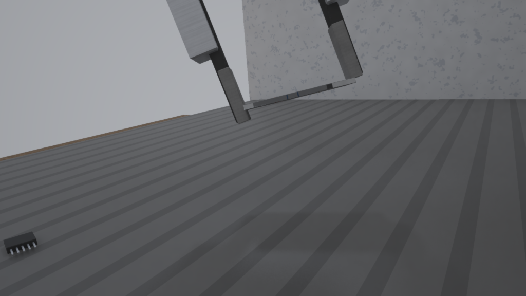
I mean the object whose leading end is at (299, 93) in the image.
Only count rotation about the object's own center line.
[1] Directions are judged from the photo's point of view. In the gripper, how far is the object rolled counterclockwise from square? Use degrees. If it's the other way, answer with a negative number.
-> -8

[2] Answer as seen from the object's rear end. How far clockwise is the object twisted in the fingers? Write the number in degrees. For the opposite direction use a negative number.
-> -8
